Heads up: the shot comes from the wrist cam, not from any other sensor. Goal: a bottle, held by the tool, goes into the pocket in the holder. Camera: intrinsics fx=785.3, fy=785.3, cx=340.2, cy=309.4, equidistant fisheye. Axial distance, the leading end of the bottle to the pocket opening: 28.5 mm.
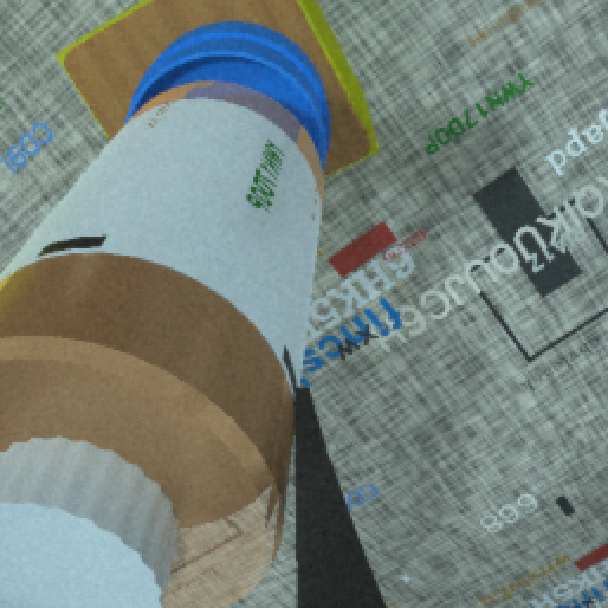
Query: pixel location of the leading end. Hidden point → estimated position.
(216, 183)

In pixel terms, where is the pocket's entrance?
(223, 151)

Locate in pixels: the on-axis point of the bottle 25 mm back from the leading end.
(198, 223)

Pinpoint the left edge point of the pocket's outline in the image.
(127, 129)

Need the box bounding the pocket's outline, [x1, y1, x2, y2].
[126, 56, 321, 240]

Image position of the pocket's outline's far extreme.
(201, 238)

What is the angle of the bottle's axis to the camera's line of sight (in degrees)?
25

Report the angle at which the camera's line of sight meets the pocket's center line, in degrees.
19

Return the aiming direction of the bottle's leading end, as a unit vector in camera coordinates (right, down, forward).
[0.03, -0.52, 0.85]

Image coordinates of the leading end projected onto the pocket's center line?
(214, 186)

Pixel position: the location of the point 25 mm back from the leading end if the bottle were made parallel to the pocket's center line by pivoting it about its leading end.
(207, 220)

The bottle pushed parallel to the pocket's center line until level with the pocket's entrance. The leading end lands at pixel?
(225, 148)

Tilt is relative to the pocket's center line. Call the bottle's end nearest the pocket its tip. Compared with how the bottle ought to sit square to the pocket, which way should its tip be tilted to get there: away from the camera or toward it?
Away from the camera

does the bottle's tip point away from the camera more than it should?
no
